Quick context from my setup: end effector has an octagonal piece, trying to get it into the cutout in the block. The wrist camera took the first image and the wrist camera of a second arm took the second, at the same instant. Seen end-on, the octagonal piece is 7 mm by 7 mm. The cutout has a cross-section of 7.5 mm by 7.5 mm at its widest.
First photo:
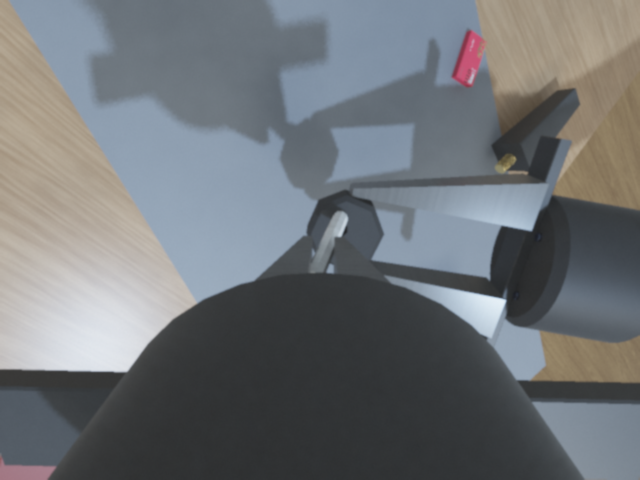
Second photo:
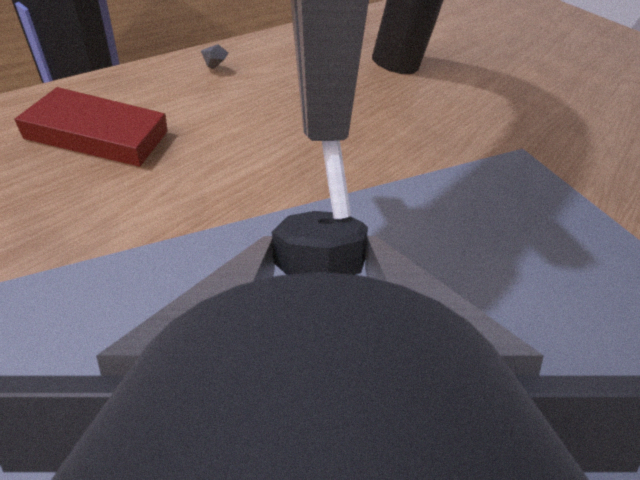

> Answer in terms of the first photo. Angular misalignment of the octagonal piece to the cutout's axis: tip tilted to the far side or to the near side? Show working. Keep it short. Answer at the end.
Tip at (340, 217)
50 mm back along its center line: (318, 267)
If it were straight, that would be at (345, 253)
The difference has a component of 12.4 px to the far side
At about 2.34 px/mm, that's 12.4 / 2.34 = 5.3 mm
Its rear end leans asin(5.3 / 50) = 6° that way, so its tip points to the near side
Answer: Near side
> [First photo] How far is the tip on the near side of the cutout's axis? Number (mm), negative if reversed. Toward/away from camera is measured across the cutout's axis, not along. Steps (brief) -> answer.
The first photo: tip at (340, 217), cutout at (340, 229)
The second photo: tip at (342, 216), cutout at (326, 221)
Let g be the gap along the axis, d the offset away from the first photo's camera, and s the offset to the right in the first photo
s ≈ 0.8 mm
In the first photo it looks -6.0 mm out along the axis: 0.31 g + 0.95 d - 0.01 s = -6.0
In the second photo it looks 2.0 mm out along the axis: 0.94 g - 0.1 d - 0.31 s = 2.0
Solving: g = 1.7 mm, d = -6.8 mm
Answer: 6.8
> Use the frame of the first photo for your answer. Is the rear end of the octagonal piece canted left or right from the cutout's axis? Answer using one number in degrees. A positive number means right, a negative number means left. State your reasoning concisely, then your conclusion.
Tip at (340, 217)
50 mm back along its center line: (318, 267)
If it were straight, that would be at (345, 253)
The difference has a component of 28.8 px left
At about 2.53 px/mm, that's 28.8 / 2.53 = 11.4 mm
Its rear end leans asin(11.4 / 50) = 13° that way, so its tip points right
Answer: -13
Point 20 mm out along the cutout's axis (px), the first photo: (341, 242)
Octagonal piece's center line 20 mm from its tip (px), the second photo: (335, 170)
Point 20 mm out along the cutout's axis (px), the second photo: (327, 175)
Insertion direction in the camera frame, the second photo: [-0.01, 0.93, 0.38]
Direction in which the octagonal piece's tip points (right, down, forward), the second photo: [0.16, 0.97, 0.19]
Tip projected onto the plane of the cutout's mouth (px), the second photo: (342, 220)
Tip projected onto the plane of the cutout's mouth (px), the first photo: (340, 216)
